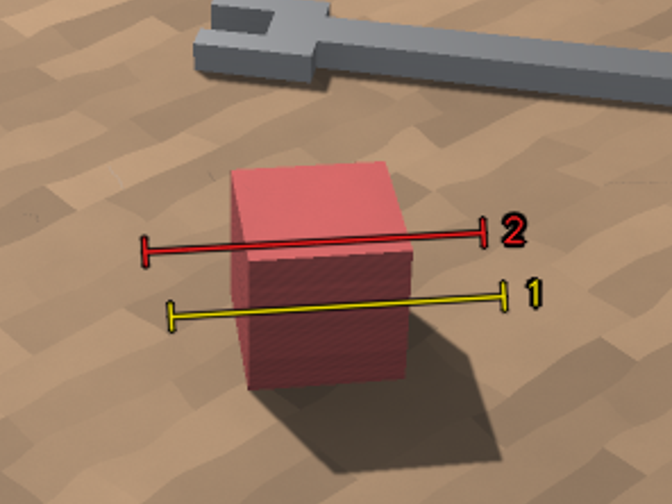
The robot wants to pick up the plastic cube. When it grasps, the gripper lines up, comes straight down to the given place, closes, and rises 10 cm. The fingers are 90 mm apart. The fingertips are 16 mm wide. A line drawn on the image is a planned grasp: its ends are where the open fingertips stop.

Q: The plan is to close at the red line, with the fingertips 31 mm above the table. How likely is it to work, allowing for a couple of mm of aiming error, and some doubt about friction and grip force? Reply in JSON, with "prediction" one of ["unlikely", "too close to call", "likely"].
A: {"prediction": "likely"}
